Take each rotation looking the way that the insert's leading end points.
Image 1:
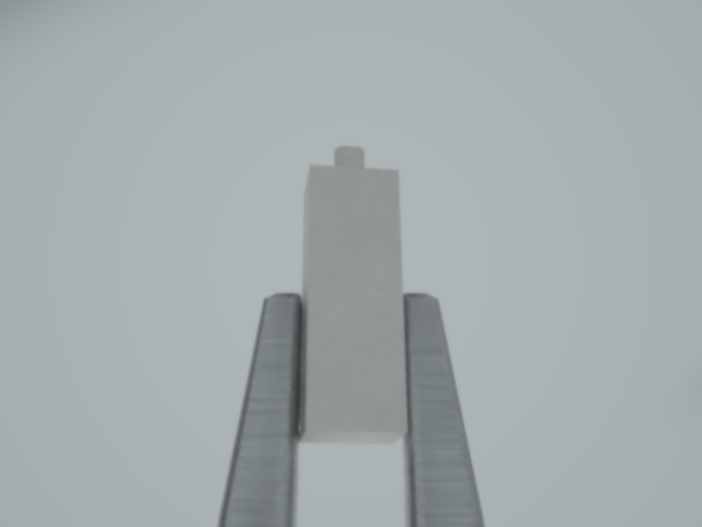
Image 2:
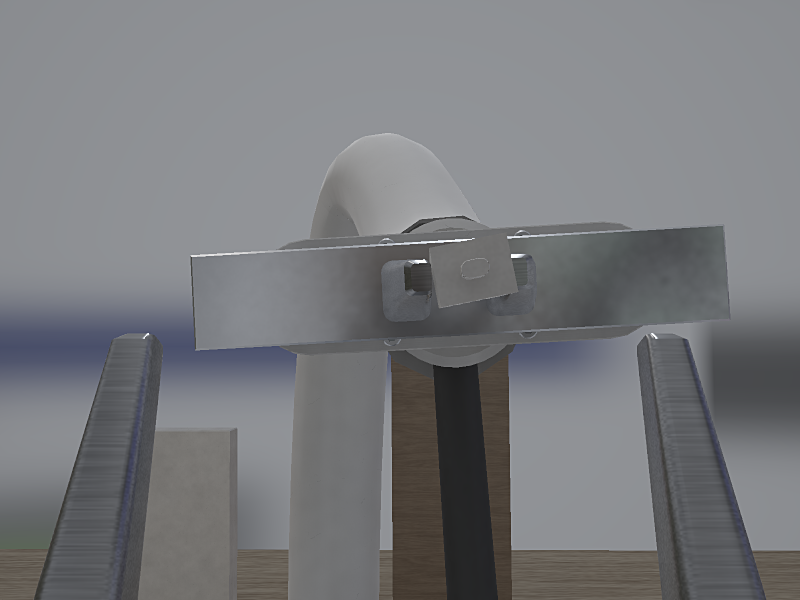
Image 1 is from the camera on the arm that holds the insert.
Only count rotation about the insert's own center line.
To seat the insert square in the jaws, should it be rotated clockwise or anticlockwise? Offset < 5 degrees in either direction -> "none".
Anticlockwise
